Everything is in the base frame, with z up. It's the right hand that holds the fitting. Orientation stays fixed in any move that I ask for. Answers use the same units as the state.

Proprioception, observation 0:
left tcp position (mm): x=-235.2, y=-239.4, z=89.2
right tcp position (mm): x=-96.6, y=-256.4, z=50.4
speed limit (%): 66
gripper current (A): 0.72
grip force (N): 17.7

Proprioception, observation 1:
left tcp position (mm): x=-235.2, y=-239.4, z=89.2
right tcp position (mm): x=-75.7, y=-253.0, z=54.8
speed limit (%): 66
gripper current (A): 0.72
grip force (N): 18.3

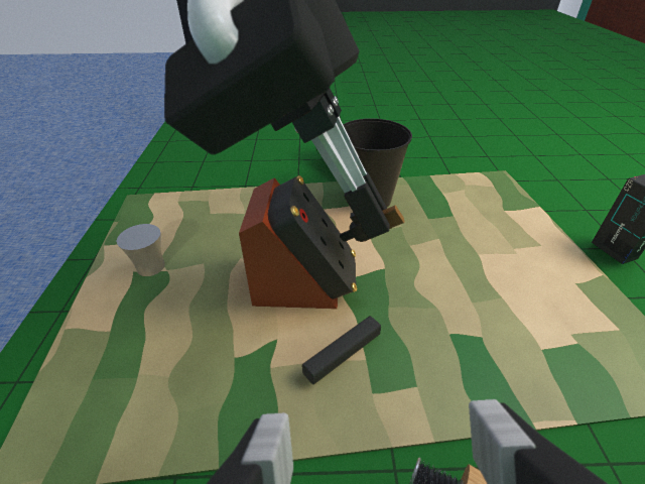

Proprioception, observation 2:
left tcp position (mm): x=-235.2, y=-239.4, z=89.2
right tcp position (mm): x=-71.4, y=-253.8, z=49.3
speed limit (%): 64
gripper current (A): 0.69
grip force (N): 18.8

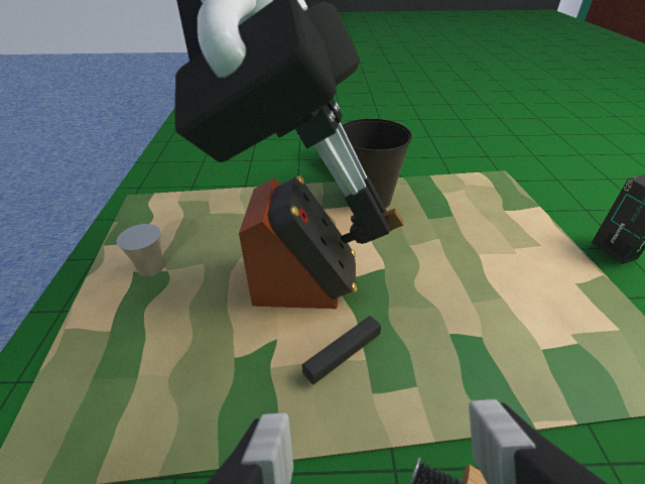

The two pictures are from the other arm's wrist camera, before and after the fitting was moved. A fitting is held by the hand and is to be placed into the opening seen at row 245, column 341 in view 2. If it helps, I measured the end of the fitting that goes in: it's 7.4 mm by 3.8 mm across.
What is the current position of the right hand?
x=-71.4, y=-253.8, z=49.3
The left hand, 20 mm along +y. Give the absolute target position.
x=-235.2, y=-219.4, z=89.2
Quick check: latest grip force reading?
18.8 N
